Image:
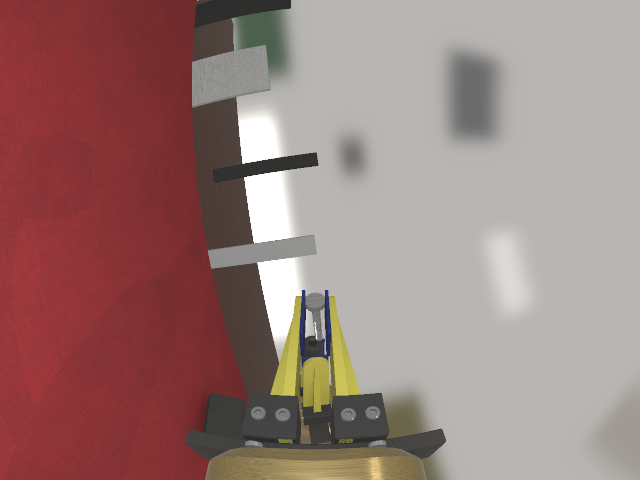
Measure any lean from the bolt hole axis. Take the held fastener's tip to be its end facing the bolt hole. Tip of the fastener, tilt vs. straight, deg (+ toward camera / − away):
-9°
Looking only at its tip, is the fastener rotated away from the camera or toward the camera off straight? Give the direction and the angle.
Away from the camera, 9°
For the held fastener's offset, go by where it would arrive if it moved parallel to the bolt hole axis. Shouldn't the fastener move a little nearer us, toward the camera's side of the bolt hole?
No
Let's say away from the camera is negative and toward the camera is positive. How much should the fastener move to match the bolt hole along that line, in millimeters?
-5 mm
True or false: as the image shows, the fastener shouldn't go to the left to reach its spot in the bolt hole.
False
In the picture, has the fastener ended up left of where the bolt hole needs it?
No
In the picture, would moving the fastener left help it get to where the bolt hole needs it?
Yes
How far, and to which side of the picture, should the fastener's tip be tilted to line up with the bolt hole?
4° to the left
